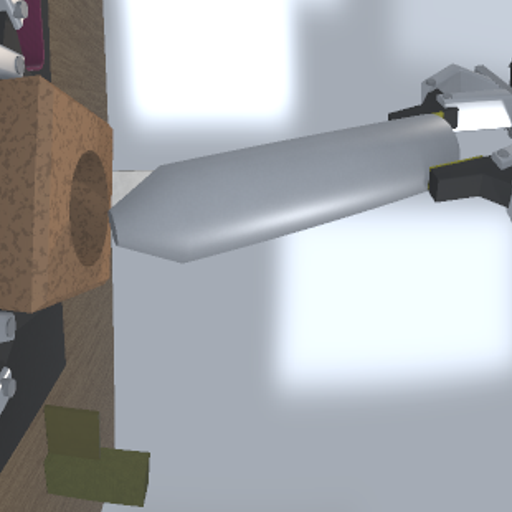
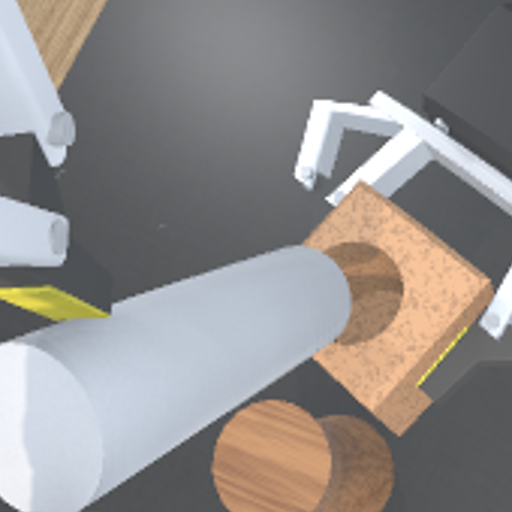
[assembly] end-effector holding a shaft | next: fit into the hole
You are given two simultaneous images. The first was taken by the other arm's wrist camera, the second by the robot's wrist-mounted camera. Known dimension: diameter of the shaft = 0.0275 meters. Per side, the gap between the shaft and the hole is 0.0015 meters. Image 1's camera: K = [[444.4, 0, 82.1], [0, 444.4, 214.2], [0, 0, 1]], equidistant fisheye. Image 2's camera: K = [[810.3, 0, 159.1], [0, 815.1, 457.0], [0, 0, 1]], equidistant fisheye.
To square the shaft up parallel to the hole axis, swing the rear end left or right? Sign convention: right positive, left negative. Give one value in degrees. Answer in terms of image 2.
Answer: 7

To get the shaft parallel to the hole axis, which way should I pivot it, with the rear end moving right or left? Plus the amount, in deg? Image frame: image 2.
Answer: 7° right

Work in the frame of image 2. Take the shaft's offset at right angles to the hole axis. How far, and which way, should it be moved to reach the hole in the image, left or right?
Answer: 7 mm right

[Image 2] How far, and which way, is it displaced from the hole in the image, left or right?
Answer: 7 mm left

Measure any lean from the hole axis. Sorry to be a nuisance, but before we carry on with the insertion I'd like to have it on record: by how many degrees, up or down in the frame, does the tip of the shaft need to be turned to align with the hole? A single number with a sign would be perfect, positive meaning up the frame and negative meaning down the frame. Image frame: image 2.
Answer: -27°

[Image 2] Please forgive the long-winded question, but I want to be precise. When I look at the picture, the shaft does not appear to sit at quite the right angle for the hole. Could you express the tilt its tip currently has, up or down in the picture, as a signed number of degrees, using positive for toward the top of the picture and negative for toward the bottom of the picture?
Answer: +27°

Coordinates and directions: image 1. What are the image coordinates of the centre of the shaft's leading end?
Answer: [112, 228]

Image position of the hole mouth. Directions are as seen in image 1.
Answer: [91, 208]

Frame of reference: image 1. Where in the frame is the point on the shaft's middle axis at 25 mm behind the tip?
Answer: [199, 207]

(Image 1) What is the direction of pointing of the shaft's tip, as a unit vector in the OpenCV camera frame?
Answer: [-0.97, 0.22, -0.08]

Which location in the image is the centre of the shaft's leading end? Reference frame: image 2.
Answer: [322, 288]

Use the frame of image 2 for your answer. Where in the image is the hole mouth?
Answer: [350, 292]

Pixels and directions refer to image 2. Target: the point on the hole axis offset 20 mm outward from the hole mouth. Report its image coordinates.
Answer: [331, 267]

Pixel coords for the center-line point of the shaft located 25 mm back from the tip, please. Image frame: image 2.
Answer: [288, 304]

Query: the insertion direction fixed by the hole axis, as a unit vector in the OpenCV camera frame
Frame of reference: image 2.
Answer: [0.46, 0.13, 0.88]

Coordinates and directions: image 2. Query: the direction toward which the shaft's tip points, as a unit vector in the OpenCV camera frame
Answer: [0.52, -0.34, 0.79]

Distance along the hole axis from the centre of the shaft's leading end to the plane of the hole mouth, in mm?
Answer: 5 mm

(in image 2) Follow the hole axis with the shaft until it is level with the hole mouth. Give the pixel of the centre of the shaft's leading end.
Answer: [327, 293]

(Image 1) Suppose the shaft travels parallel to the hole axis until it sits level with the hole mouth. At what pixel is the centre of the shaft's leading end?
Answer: [96, 227]

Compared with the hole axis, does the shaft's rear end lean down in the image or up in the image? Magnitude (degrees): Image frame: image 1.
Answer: 14° up

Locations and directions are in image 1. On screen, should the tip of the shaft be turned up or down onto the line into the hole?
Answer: up

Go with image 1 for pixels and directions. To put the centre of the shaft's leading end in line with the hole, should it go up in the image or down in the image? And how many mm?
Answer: 5 mm up

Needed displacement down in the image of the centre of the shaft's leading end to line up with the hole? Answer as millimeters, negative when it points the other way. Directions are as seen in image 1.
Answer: -5

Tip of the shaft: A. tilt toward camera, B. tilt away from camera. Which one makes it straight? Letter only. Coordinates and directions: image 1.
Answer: B

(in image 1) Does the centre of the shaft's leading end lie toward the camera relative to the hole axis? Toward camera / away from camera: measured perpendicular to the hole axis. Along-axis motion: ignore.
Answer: no

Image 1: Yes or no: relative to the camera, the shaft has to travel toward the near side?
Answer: Yes
